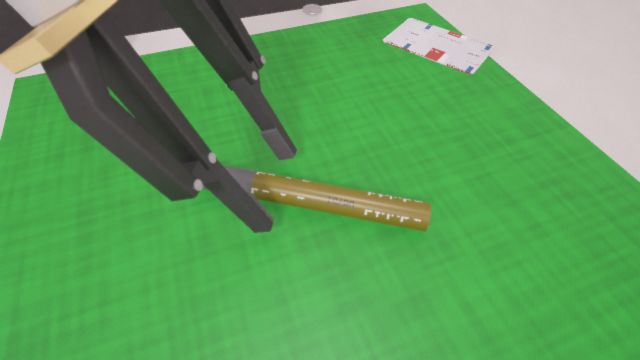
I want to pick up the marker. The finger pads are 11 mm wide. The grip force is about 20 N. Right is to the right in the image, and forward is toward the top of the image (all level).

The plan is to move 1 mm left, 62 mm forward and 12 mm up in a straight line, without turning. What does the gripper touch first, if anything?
The marker
